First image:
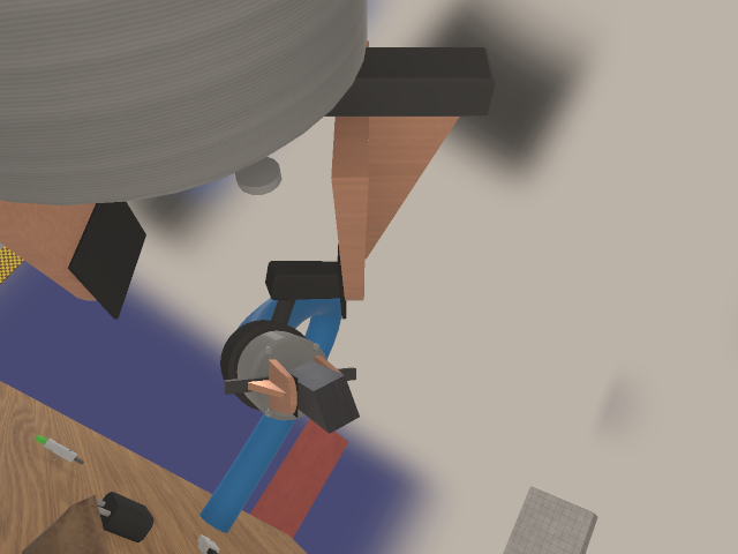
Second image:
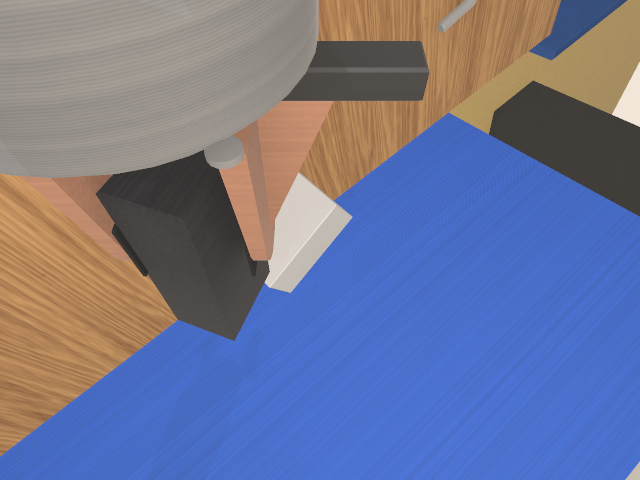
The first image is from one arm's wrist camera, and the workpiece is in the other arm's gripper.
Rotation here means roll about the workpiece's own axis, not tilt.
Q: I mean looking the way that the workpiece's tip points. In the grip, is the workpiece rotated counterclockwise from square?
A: no
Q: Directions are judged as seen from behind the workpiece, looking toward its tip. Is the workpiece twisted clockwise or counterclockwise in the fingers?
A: clockwise
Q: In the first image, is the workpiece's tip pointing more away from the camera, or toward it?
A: toward
